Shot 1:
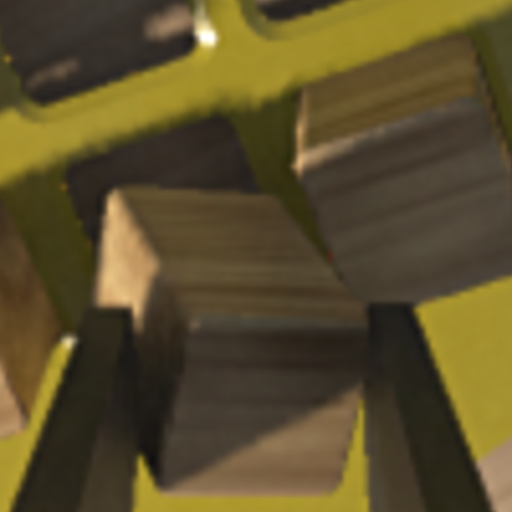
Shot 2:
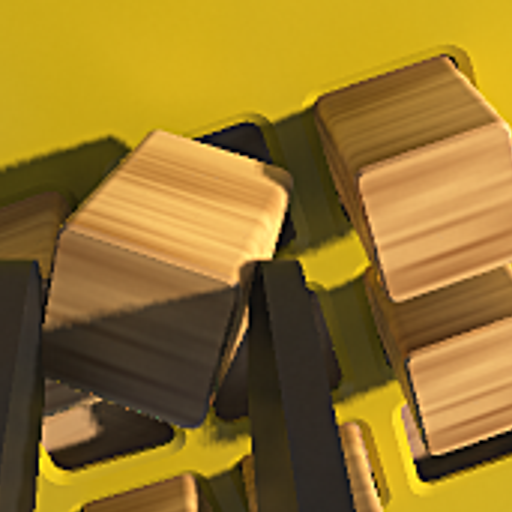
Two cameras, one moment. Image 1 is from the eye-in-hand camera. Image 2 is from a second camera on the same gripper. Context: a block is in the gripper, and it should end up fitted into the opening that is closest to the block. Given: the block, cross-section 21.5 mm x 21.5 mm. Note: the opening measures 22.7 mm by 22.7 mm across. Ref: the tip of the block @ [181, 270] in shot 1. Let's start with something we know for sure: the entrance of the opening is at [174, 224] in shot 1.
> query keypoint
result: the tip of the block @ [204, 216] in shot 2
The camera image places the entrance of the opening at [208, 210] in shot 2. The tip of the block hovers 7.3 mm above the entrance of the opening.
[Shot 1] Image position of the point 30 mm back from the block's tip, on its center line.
[257, 394]
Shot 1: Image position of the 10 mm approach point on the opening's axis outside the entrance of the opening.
[167, 255]
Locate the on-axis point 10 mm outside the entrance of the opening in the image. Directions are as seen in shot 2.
[215, 244]
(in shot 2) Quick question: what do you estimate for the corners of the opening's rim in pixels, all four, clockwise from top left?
[109, 171], [258, 119], [301, 247], [162, 294]
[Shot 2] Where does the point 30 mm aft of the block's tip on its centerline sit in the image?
[140, 318]
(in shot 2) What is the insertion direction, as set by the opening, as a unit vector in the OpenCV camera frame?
[-0.05, -0.50, 0.86]
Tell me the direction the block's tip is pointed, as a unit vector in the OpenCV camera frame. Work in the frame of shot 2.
[0.30, -0.42, 0.86]
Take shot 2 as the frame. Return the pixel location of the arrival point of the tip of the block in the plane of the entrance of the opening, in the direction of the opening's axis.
[199, 192]
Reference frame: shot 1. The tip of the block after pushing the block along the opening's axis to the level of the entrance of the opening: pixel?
[186, 247]
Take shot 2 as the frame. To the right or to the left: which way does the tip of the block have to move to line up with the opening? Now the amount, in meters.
right, 0.001 m
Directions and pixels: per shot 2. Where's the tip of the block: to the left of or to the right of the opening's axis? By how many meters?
left, 0.001 m
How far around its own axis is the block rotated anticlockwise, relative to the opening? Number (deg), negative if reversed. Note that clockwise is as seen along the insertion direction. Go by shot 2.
-31.7
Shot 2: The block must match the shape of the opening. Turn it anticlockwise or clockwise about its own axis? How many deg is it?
anticlockwise, 31.7 deg
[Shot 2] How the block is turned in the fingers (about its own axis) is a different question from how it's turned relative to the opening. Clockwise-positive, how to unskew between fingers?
-12.0°
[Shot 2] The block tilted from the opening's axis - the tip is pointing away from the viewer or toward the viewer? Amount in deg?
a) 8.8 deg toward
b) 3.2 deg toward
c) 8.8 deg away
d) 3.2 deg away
c
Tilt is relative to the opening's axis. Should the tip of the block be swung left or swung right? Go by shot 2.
It should be swung left.
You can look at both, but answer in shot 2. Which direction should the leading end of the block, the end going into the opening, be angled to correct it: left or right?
left
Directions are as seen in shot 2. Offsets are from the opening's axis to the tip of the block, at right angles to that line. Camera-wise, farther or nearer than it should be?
Nearer
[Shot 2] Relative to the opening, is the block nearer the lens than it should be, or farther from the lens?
Nearer
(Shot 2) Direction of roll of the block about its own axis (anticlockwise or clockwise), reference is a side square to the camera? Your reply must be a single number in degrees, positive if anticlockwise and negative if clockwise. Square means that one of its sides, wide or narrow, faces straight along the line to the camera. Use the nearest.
15.9
